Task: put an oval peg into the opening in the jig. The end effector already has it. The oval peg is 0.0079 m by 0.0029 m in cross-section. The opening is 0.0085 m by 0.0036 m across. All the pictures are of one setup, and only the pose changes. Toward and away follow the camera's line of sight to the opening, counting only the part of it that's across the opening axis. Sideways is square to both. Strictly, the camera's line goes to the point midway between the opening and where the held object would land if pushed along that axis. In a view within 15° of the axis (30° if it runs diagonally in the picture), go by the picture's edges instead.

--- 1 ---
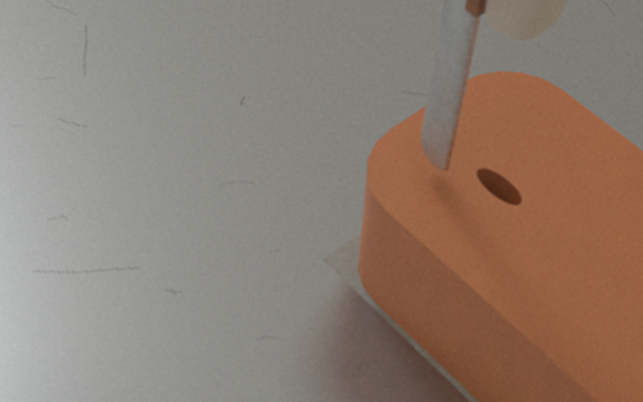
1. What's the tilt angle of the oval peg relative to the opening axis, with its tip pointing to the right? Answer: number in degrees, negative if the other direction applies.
-1
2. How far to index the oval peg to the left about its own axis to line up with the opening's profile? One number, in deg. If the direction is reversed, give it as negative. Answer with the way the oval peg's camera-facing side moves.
-18
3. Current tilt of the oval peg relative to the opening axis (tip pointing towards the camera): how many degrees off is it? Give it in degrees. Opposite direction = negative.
2
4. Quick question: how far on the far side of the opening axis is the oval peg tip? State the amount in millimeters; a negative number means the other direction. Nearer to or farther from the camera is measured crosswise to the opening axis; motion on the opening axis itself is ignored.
0.7
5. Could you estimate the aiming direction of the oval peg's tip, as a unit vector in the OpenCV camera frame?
[0.07, 0.59, 0.81]

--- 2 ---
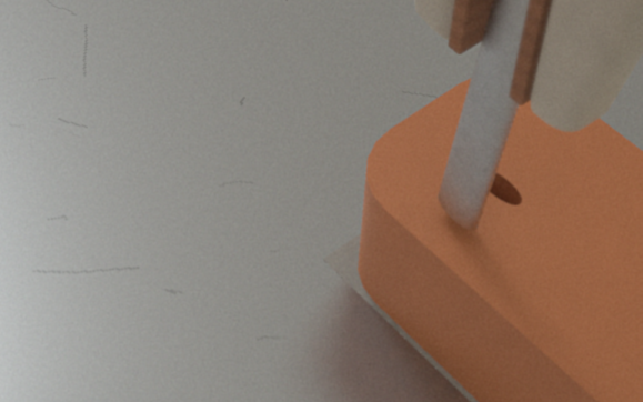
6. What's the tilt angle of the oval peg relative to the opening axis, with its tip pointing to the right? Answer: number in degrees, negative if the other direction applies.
-4
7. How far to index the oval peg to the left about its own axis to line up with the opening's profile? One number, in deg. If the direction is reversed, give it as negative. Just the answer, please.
-2
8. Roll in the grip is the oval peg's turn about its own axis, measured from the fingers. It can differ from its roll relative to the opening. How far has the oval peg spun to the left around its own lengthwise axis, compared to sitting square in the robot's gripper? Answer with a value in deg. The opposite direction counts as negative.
0
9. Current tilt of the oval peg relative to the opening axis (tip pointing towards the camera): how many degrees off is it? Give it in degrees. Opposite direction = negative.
-1
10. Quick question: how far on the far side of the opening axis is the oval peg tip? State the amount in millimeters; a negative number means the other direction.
-7.6
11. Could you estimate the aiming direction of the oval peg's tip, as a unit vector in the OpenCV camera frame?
[0.04, 0.53, 0.84]

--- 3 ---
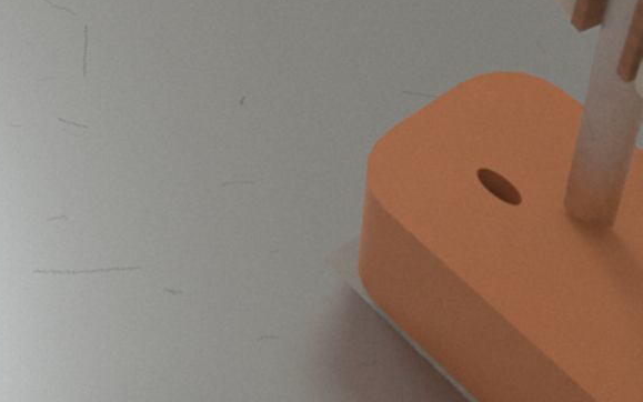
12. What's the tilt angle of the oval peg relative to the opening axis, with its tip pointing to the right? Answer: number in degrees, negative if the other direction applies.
3
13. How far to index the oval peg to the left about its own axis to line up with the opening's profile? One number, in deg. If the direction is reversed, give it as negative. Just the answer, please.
15
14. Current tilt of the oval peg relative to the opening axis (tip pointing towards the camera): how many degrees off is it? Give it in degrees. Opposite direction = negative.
2
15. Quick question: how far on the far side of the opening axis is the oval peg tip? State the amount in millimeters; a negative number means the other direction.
-2.2
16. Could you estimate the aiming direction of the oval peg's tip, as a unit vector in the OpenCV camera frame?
[0.13, 0.59, 0.79]

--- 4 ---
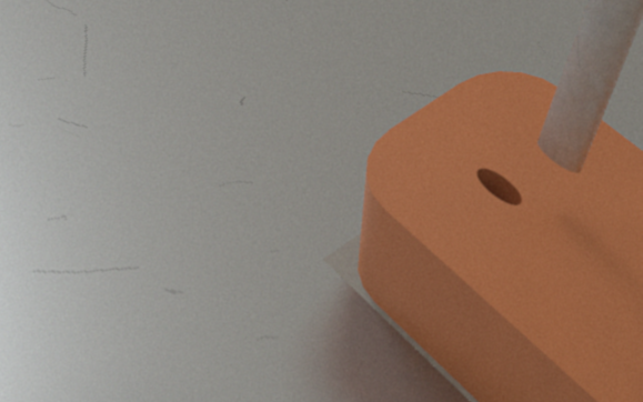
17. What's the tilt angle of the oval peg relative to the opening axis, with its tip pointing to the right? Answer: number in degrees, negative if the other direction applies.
-4
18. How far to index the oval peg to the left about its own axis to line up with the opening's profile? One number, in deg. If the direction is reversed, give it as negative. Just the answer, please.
-1
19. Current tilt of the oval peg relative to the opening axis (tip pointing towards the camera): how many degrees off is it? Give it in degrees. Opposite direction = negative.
8
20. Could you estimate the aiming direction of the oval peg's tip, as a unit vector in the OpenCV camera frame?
[-0.02, 0.65, 0.76]

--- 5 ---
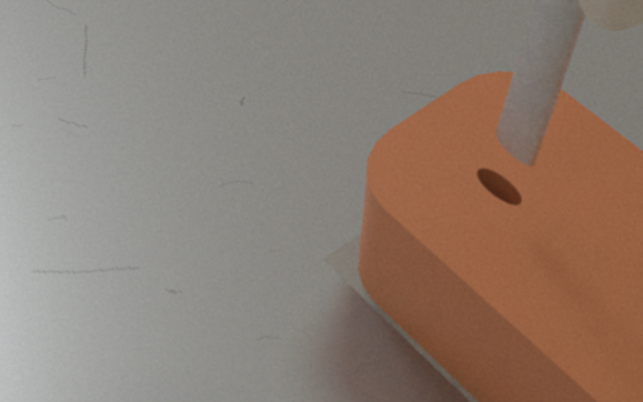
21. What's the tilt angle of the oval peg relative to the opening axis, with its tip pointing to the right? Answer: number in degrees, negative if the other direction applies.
-3
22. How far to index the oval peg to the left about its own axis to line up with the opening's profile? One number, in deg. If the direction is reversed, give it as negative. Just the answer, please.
-6
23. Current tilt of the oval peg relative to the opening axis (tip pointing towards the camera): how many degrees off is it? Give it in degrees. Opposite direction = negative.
4
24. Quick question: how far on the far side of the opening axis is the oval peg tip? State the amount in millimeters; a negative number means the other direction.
-1.7
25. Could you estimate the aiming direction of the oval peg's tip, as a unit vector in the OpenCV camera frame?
[0.02, 0.60, 0.80]

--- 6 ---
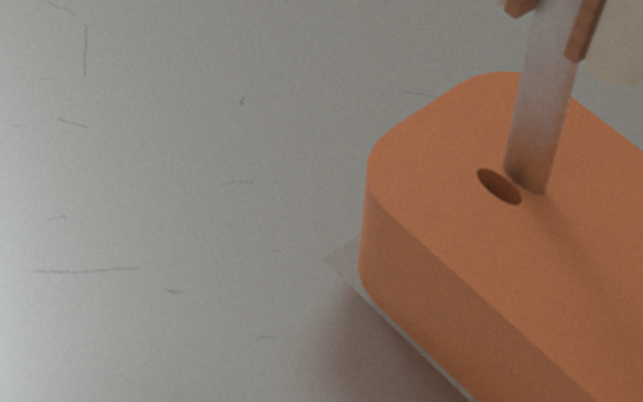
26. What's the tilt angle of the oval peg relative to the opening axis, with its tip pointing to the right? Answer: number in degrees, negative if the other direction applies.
0
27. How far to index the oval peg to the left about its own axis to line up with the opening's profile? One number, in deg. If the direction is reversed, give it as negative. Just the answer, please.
4
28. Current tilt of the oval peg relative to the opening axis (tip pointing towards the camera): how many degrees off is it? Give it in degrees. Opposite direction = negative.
-2
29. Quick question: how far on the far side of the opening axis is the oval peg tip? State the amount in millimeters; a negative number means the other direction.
2.2
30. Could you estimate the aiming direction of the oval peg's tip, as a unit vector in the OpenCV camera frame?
[0.12, 0.53, 0.84]

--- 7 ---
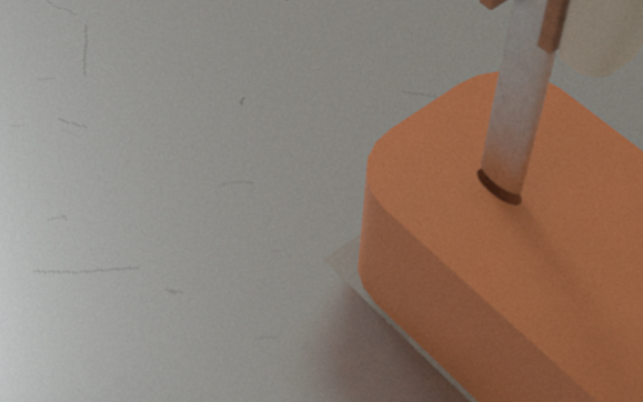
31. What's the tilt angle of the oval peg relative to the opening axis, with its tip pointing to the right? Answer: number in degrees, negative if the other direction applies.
0
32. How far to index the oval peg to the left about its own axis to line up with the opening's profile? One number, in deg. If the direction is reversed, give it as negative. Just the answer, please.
0
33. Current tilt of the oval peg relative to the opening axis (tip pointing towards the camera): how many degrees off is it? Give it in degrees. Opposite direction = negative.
0
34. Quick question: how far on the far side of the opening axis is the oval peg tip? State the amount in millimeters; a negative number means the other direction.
0.0
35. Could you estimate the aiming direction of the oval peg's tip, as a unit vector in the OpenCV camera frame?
[0.10, 0.56, 0.82]

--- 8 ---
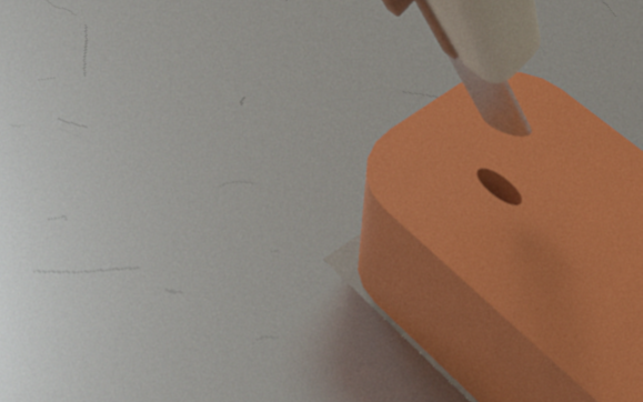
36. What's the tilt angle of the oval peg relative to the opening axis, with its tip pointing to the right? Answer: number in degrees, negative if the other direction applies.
17
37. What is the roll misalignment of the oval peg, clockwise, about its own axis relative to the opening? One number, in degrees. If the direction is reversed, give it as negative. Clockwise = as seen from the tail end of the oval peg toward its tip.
-14
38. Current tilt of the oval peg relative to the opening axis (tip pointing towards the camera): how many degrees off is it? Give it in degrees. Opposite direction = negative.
-19
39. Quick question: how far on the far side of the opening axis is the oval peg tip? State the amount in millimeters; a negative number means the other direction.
1.3
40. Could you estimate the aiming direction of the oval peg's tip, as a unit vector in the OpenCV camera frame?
[0.46, 0.32, 0.83]
